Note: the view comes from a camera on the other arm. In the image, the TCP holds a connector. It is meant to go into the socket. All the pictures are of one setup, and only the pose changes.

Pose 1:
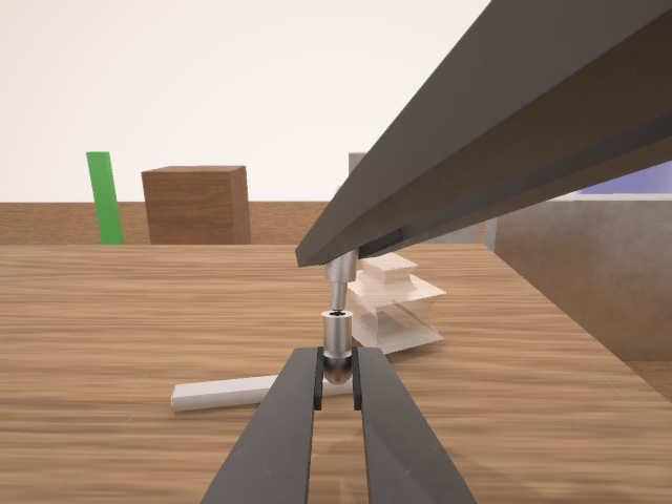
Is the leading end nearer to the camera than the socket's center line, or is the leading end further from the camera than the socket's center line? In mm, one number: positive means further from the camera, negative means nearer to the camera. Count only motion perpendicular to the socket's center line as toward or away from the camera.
0

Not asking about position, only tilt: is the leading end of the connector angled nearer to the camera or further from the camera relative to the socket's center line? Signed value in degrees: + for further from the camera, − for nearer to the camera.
3

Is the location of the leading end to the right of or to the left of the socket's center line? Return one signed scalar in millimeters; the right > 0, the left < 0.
0
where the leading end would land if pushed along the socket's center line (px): [337, 313]
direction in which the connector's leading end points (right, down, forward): [-0.09, 0.99, 0.14]
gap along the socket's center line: 1 mm

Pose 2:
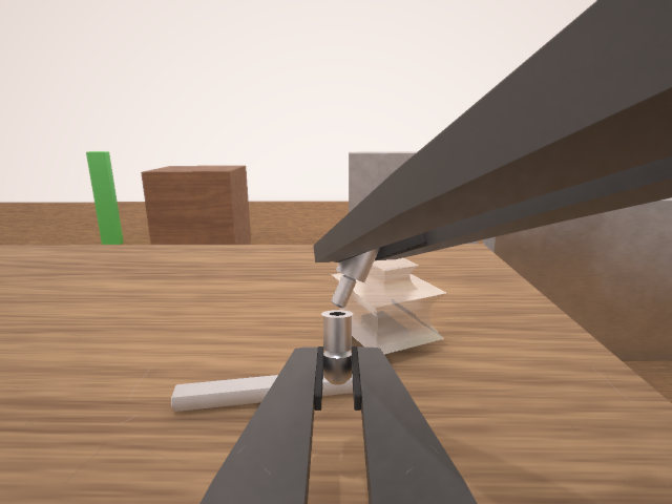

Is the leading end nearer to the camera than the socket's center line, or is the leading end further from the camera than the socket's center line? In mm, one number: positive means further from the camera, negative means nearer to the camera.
0

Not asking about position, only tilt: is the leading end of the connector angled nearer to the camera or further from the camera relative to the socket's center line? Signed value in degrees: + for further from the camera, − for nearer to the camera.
-6

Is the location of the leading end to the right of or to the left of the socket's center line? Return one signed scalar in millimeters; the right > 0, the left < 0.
0
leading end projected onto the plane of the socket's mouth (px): [337, 313]
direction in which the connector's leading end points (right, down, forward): [-0.40, 0.92, -0.01]
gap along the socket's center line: 3 mm

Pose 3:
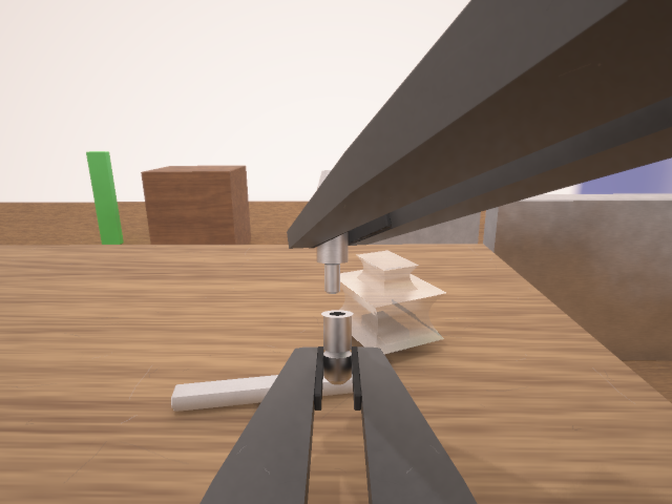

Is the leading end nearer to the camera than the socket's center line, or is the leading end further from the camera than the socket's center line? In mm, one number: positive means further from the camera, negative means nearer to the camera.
3

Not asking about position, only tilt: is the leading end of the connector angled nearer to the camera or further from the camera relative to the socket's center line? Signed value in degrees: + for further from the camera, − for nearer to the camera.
0

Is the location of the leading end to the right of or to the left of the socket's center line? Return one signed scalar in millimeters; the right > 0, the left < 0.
-2
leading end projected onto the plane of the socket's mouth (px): [332, 311]
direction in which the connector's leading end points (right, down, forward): [0.00, 1.00, 0.09]
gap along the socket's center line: 7 mm

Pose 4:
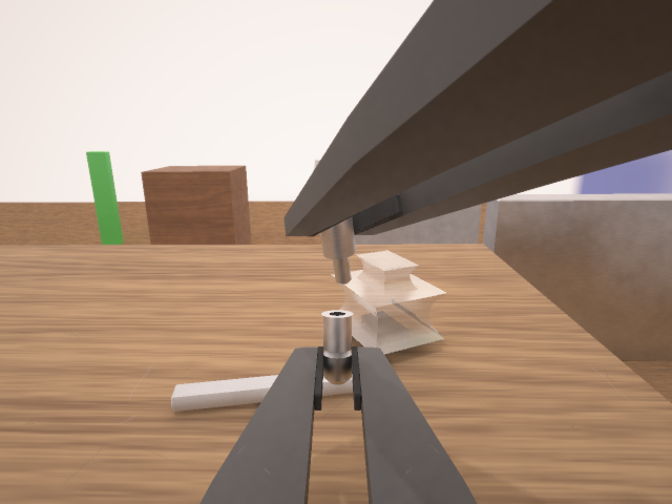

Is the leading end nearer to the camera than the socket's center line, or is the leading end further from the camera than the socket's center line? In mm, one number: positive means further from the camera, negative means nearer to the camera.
-1

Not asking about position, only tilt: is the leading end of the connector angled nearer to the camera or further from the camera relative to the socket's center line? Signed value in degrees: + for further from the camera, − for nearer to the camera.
18

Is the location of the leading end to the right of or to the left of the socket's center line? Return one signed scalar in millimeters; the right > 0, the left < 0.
2
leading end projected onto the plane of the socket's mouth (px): [343, 314]
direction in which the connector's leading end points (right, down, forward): [0.13, 0.91, 0.39]
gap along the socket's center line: 11 mm
